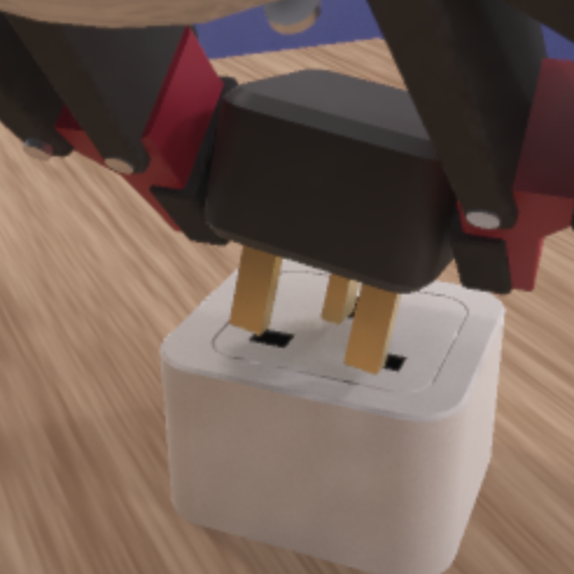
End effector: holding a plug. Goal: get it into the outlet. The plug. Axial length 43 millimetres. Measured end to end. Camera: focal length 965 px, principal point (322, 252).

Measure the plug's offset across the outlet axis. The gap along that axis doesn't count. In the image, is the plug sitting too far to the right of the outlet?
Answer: No
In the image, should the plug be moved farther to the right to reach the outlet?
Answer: Yes
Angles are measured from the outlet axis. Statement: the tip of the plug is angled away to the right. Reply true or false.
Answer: false
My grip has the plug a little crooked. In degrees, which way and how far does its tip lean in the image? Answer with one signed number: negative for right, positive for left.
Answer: 11°
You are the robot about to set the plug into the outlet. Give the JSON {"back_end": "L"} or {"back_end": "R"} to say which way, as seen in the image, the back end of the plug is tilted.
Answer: {"back_end": "R"}
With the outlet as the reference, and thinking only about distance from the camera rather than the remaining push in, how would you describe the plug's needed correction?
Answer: Further from the camera
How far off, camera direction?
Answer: 7 mm too close to the camera.
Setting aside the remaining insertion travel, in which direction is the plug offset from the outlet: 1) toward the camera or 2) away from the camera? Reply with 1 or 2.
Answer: 1
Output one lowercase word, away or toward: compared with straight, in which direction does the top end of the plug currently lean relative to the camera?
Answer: away
